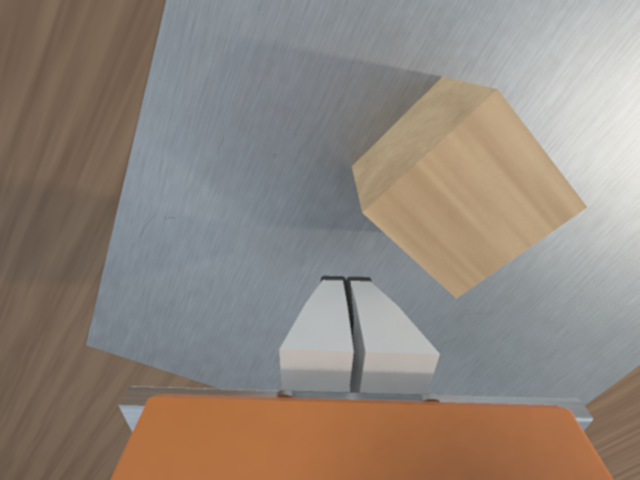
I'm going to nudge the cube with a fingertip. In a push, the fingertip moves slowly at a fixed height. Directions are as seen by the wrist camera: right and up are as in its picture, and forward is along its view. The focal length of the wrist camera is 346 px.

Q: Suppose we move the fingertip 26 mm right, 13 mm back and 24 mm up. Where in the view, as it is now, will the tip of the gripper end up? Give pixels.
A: [424, 226]

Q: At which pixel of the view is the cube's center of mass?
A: [449, 183]

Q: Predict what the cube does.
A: It slides along with almost no turn.

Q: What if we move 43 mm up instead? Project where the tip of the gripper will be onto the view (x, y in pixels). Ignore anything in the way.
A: [344, 177]
